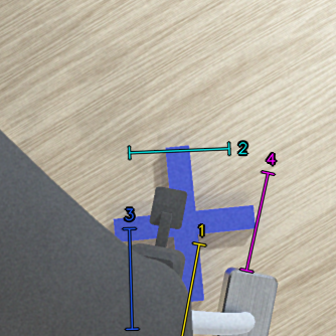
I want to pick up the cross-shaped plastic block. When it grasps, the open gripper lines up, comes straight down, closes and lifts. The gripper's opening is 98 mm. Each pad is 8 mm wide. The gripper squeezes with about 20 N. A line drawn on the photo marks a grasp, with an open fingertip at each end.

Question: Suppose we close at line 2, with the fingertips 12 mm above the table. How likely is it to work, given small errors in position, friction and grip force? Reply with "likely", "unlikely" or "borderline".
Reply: likely
